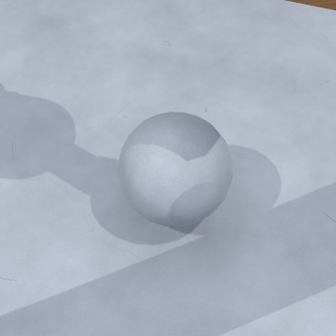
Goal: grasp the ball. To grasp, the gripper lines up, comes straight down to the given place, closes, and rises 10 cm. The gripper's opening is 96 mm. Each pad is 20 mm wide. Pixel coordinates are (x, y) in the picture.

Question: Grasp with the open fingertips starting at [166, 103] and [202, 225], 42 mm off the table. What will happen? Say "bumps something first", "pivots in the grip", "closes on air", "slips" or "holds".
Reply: holds
